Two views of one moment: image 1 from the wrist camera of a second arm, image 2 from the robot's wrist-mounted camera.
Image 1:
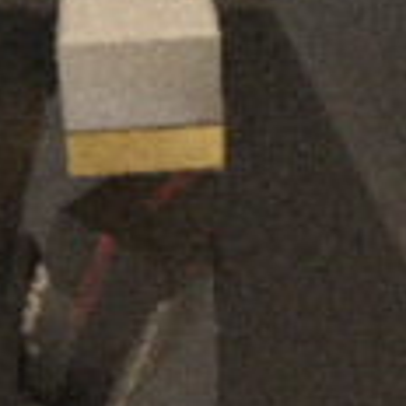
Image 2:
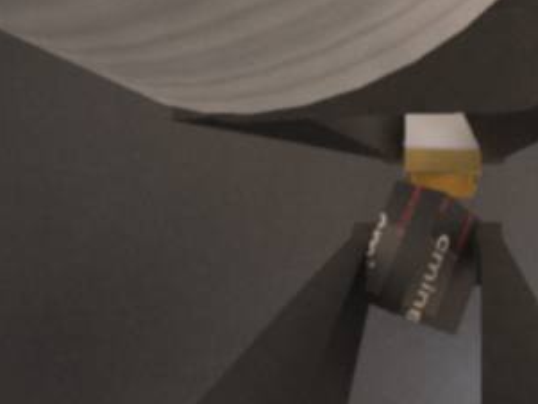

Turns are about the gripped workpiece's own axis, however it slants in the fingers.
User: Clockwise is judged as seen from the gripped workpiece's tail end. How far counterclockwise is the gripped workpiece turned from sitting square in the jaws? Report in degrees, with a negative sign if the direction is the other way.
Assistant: 26

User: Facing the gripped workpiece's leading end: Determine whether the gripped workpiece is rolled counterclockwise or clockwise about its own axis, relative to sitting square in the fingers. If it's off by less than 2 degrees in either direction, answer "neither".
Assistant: clockwise
